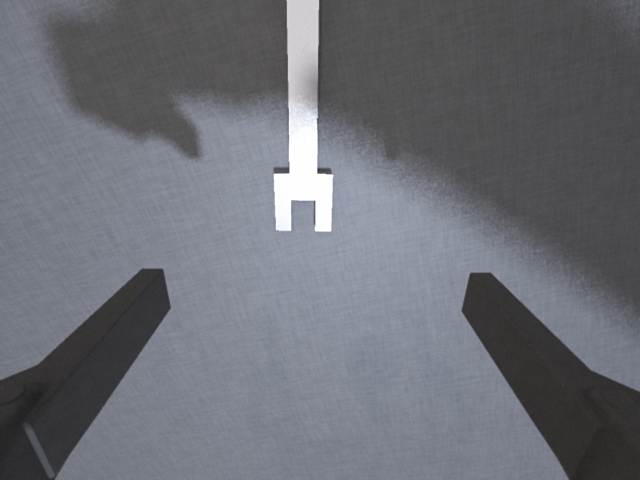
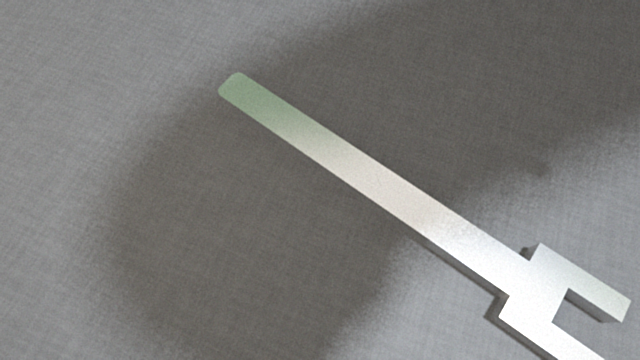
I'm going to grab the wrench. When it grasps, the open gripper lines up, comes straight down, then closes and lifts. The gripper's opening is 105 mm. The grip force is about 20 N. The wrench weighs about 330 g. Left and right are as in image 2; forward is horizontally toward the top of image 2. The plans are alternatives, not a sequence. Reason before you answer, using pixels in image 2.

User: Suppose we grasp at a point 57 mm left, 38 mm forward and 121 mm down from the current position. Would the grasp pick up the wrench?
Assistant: Open fingertips: (350, 290) and (470, 119)
Their height above the table: 6 mm
Way in: clear.
The fingers overlap it by 4 mm from their tips.
Width at the pads: 17 mm
Once gripped, the pads press on it head-on.
Weight: about 330 g
Center of mass: (407, 207), 0 mm horizontally from the middle of where it's gripped
The pads can hold that.
Answer: Yes.

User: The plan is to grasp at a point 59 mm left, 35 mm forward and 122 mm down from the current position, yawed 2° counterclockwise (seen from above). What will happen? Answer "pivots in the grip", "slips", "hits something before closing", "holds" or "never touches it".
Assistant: Open fingertips: (350, 301) and (463, 124)
Their height above the table: 5 mm
Way in: clear.
The fingers overlap it by 5 mm from their tips.
Width at the pads: 17 mm
Once gripped, the pads press on it head-on.
Weight: about 330 g
Center of mass: (407, 207), 1 mm horizontally from the middle of where it's gripped
The pads can hold that.
Answer: holds

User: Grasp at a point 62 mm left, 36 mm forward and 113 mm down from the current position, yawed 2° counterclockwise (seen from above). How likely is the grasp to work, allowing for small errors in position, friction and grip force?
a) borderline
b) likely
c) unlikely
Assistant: Open fingertips: (343, 297) and (462, 113)
Their height above the table: 15 mm
Way in: clear.
Between the pads: nothing. They close 5 mm short of it.
Answer: c

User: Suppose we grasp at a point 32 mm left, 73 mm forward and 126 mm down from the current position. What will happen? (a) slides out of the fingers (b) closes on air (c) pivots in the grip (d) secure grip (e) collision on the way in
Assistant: Open fingertips: (400, 215) and (502, 69)
Their height above the table: 2 mm
Way in: a finger hits the wrench at (418, 219).
Answer: e
